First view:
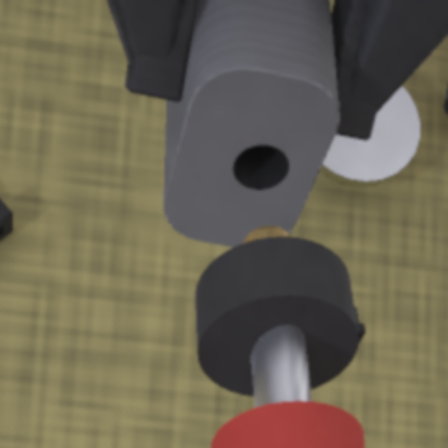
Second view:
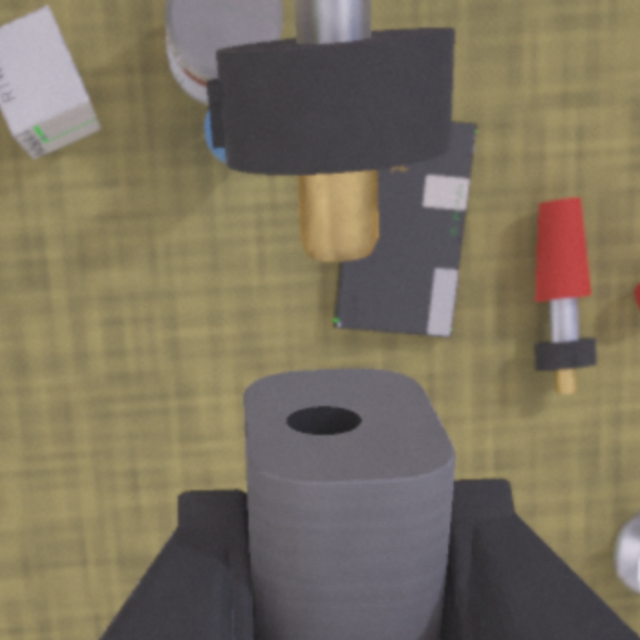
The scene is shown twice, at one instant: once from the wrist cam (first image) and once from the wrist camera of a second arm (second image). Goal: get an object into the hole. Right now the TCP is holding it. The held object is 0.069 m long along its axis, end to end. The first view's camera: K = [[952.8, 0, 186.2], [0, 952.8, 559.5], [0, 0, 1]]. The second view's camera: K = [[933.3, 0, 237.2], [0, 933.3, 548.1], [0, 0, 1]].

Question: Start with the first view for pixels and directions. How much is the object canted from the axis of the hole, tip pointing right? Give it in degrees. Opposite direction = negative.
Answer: -3

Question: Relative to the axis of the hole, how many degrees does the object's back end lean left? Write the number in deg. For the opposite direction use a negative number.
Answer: -3

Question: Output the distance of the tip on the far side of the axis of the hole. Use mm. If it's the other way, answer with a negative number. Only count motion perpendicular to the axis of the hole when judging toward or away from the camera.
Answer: -4.9

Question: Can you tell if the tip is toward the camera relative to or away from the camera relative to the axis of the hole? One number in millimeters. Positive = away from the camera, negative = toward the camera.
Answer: -4.9

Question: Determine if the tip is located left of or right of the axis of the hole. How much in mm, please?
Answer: Right, 0.6 mm
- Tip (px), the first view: [267, 242]
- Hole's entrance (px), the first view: [260, 167]
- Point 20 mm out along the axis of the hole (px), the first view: [264, 265]
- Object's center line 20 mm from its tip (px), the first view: [278, 354]
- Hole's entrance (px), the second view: [323, 420]
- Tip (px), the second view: [339, 253]
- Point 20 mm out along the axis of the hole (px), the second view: [325, 246]
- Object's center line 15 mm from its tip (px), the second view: [335, 91]
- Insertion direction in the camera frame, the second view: [0.04, 0.86, 0.50]
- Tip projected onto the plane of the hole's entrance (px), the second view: [336, 436]
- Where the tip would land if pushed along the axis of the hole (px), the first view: [263, 142]

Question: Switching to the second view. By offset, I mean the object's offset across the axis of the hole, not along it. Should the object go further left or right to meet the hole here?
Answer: left

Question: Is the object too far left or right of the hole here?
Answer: right
